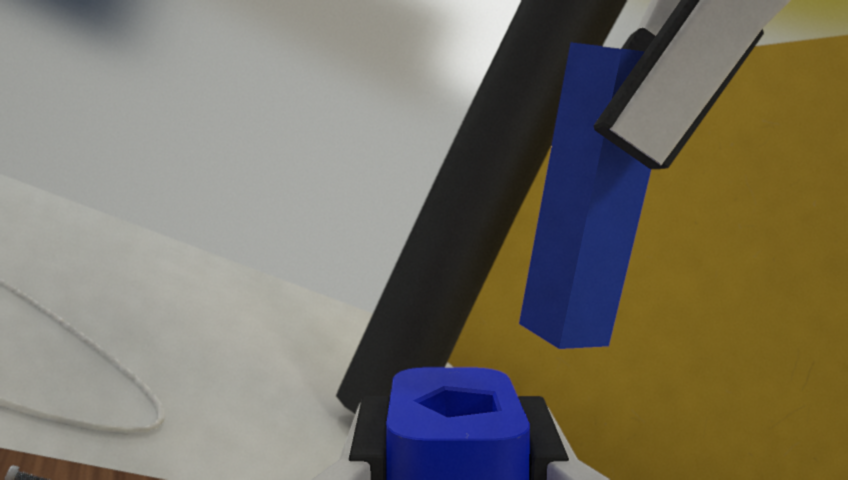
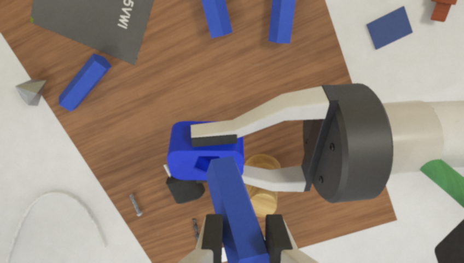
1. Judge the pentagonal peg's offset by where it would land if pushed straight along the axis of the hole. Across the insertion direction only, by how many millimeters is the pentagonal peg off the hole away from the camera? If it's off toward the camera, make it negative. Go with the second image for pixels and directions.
-22.6 mm

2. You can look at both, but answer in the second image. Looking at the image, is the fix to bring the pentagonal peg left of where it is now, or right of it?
The fix is to bring it left.

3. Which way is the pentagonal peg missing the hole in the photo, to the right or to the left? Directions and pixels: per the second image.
It's missing it to the right.

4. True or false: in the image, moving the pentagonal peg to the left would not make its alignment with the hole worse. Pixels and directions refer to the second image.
True

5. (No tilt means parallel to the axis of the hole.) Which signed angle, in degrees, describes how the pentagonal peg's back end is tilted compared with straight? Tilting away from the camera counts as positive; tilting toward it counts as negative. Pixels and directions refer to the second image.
-7°

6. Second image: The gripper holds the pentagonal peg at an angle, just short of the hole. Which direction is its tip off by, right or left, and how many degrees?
Left, 13 degrees

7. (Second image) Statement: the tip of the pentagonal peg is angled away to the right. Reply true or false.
false

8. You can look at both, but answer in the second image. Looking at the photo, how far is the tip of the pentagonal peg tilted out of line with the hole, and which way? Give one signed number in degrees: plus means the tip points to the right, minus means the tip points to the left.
-13°
